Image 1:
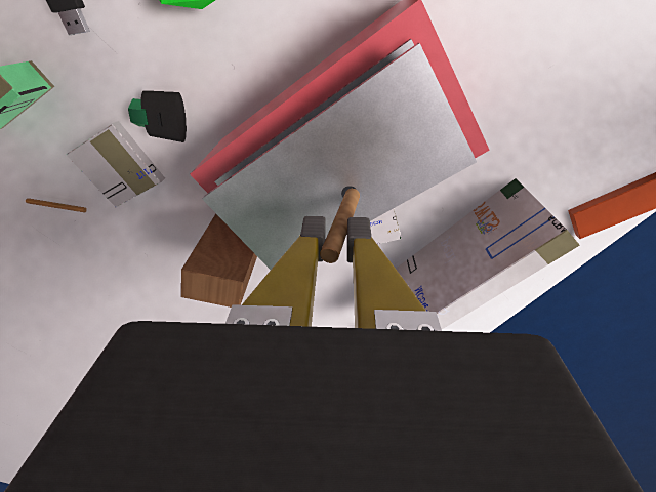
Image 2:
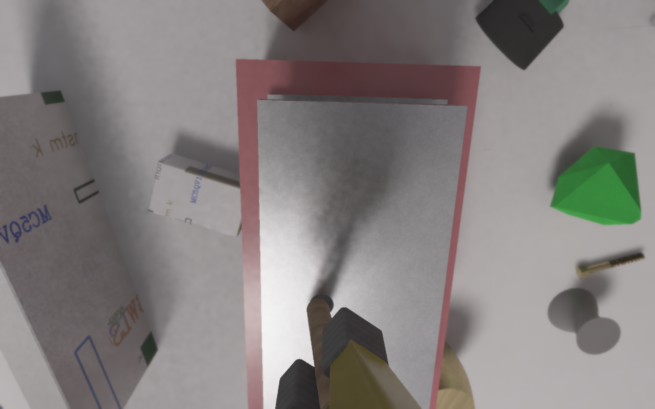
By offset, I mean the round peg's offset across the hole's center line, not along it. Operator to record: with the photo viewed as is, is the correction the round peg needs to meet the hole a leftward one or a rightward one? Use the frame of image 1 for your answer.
Leftward
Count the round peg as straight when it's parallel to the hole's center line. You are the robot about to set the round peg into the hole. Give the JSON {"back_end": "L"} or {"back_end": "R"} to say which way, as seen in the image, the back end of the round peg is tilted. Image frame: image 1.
{"back_end": "L"}
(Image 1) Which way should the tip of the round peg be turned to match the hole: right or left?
Left
